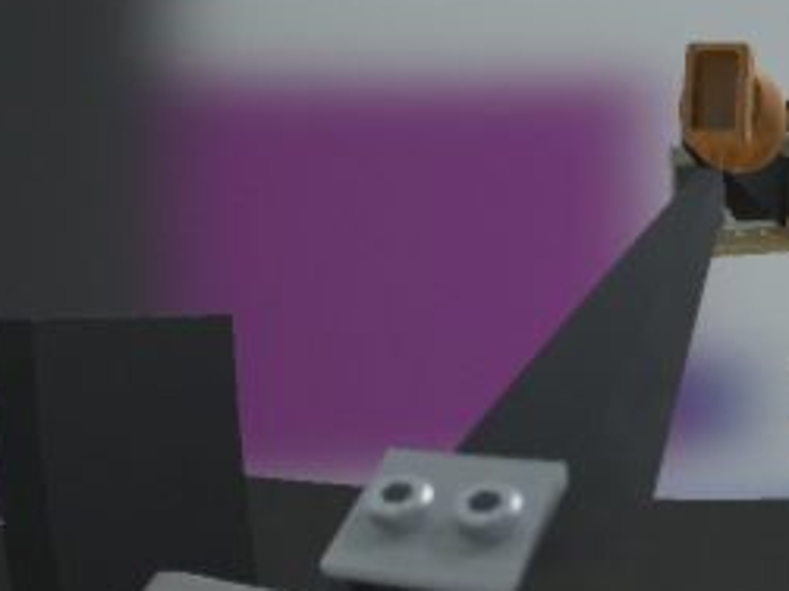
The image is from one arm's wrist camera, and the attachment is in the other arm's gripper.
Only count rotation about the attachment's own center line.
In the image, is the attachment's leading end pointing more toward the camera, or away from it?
Toward
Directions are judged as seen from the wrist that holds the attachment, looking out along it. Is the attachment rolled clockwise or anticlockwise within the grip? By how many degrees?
5 degrees anticlockwise
